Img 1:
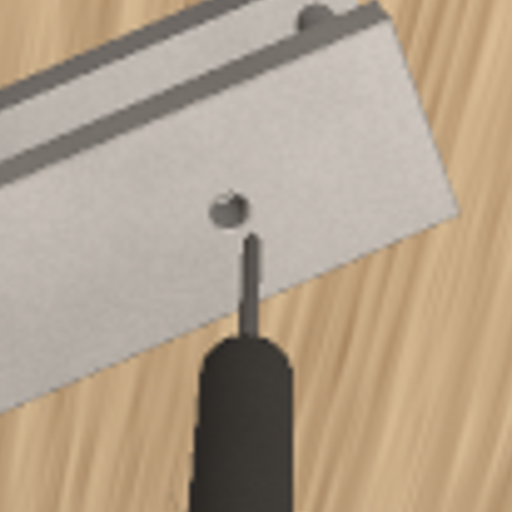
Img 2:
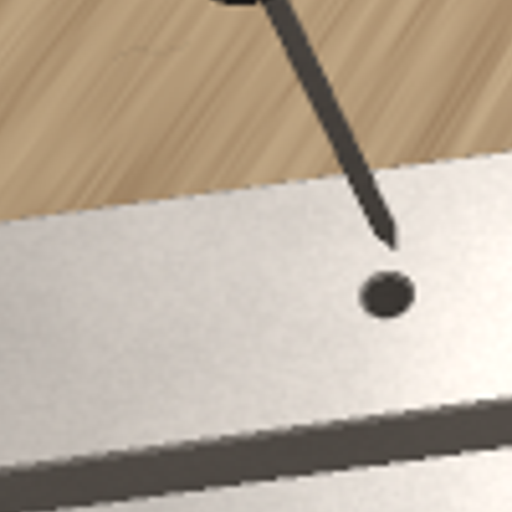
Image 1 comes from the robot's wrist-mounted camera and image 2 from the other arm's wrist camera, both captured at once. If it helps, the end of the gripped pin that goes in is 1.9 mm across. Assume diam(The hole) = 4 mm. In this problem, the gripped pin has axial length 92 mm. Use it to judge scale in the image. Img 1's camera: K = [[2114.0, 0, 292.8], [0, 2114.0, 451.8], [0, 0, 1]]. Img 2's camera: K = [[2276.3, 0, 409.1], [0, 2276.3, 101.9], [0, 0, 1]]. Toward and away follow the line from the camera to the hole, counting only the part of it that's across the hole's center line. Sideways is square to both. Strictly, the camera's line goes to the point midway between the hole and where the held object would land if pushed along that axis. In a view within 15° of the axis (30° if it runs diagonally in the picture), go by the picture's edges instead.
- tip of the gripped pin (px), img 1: (252, 233)
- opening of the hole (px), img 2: (386, 294)
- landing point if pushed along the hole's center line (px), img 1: (240, 210)
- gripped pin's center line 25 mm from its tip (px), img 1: (248, 329)
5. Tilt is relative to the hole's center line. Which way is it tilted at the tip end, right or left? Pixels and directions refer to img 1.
right
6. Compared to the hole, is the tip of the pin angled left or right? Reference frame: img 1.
Right.
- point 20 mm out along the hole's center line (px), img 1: (264, 283)
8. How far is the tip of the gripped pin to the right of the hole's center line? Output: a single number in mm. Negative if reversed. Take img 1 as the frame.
1.2
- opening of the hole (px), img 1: (230, 213)
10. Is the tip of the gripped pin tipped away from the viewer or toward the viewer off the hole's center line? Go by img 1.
away
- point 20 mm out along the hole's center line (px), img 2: (364, 156)
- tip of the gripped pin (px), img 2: (394, 248)
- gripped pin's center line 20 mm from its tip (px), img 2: (321, 96)
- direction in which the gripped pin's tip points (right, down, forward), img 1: [0.00, -0.46, 0.89]
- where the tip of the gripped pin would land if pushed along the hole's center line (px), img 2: (401, 294)
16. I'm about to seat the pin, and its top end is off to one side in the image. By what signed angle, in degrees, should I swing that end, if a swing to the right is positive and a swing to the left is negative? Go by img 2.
11°
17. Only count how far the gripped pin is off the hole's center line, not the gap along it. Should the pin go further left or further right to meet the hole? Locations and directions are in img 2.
left
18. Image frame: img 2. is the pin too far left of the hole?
no
